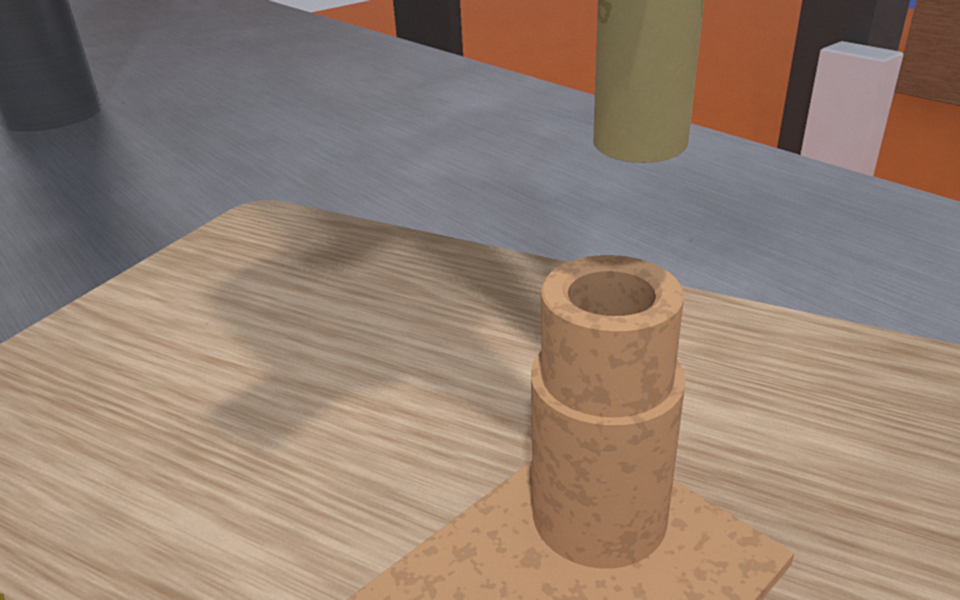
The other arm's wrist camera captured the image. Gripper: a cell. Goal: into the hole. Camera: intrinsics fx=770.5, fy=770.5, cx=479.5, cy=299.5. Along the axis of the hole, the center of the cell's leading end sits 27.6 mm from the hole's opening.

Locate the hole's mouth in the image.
(611, 288)
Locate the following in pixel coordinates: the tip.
(640, 143)
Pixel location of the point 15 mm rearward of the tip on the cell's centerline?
(646, 45)
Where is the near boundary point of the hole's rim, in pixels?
(609, 312)
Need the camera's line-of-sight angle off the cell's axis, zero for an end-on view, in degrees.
65 degrees
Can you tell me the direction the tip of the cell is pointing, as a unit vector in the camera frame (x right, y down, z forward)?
[0.06, 0.81, 0.59]
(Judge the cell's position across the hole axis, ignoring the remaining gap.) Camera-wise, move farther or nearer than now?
Farther
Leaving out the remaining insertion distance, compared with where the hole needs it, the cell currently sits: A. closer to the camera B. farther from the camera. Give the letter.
A
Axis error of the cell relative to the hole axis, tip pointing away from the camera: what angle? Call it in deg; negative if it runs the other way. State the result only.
3
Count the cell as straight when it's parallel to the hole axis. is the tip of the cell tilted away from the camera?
yes
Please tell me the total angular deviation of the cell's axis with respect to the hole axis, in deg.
3 degrees
